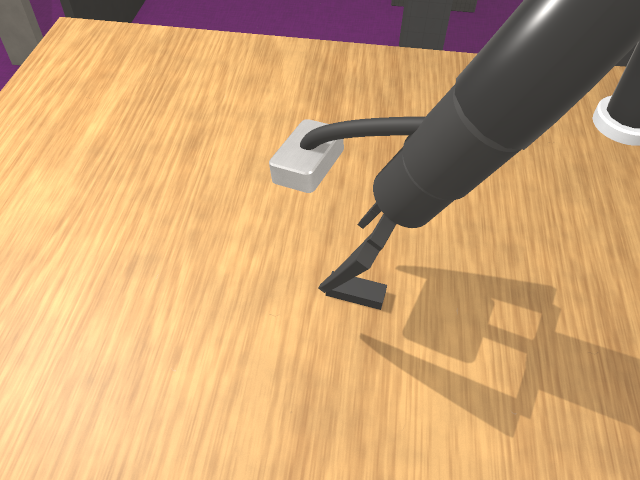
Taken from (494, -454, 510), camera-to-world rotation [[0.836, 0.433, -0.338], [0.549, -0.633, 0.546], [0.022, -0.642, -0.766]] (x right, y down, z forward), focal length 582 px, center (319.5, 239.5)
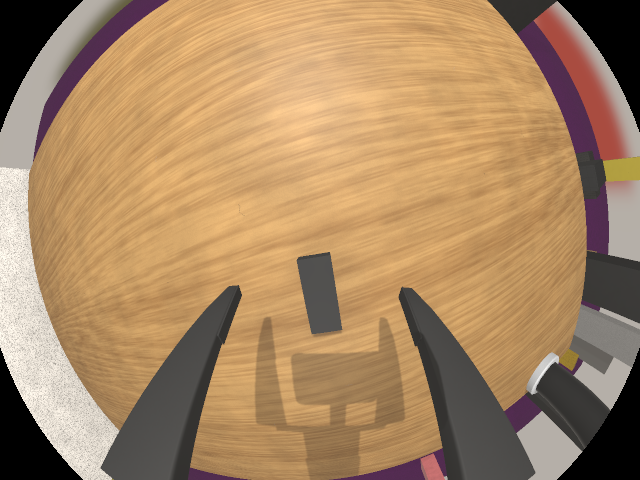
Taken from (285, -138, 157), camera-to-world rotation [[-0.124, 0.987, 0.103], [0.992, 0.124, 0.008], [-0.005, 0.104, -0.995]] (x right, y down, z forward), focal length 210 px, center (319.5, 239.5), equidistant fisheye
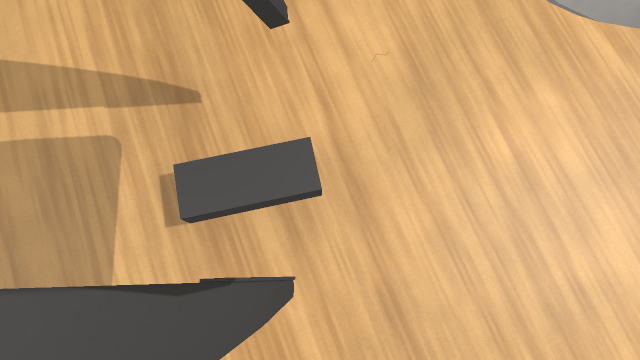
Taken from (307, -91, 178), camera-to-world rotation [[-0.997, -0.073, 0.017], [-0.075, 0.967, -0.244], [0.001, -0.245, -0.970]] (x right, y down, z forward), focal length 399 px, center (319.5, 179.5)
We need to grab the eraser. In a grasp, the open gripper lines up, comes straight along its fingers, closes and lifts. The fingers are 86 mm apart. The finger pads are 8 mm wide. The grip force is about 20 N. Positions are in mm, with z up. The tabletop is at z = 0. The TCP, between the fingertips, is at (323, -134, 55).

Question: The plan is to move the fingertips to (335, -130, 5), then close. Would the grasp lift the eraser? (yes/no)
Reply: yes
